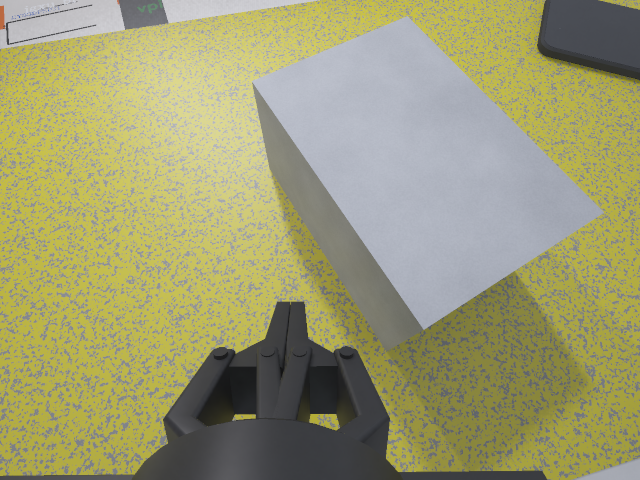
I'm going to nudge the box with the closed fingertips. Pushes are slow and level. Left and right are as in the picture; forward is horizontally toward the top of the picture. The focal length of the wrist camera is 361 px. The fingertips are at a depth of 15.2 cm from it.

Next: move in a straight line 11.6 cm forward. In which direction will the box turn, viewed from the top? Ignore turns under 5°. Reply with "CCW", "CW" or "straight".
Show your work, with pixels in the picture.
The push goes from (291, 322) to (297, 108).
In the picture, it goes mostly up.
The center of mass is at (396, 185). Projected to the push's height, it's at (402, 170).
The push's line passes left of the center of mass.
Pushing up, left of the center of mass, turns it clockwise.
Answer: CW
